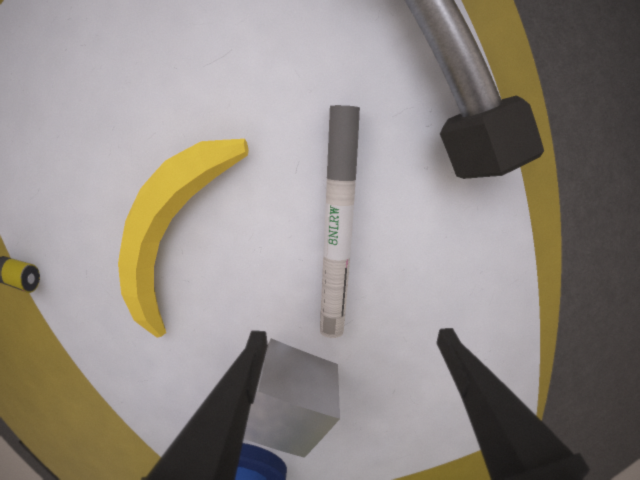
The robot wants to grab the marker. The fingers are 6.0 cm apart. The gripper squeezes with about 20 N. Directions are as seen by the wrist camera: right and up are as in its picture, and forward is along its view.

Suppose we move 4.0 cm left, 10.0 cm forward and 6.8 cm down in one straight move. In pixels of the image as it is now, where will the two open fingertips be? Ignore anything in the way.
(238, 383) and (322, 387)

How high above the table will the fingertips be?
2.4 cm

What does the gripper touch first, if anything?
The steel cube

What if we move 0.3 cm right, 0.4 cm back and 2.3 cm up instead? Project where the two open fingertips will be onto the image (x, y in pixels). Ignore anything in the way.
(274, 273) and (453, 272)

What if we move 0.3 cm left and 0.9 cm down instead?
(259, 361) and (427, 359)

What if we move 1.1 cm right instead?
(297, 339) and (463, 333)

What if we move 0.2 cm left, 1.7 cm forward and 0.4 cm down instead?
(269, 334) and (418, 333)

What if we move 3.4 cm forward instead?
(279, 315) and (411, 314)

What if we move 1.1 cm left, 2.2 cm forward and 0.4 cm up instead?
(249, 311) and (393, 312)

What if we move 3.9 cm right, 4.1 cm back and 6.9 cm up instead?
(410, 87) and (595, 121)
